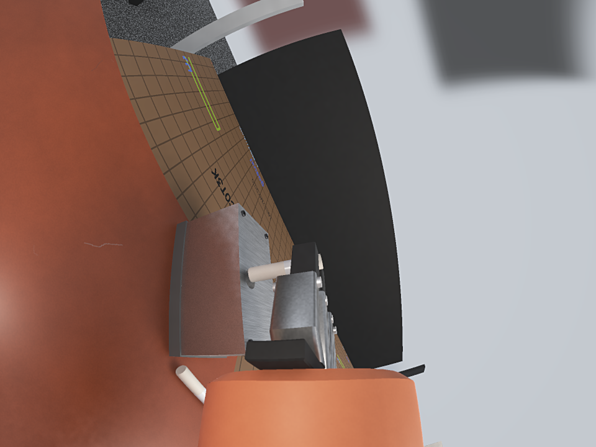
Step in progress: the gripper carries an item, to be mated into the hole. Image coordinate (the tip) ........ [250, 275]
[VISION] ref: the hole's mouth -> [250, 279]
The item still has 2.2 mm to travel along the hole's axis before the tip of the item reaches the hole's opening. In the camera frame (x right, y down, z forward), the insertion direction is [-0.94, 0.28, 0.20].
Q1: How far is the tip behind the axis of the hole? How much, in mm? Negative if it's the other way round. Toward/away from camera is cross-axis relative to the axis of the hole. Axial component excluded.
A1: -3.0
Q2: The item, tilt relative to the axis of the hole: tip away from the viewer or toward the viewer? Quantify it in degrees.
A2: 12° toward
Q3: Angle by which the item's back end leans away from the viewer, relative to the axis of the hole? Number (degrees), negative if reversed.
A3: 12
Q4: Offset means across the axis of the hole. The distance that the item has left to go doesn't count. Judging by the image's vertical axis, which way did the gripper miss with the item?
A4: Up
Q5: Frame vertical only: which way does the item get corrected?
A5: Toward the bottom
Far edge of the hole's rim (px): [254, 278]
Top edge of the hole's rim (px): [247, 269]
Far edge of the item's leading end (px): [251, 274]
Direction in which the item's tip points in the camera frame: [-0.98, 0.20, 0.00]
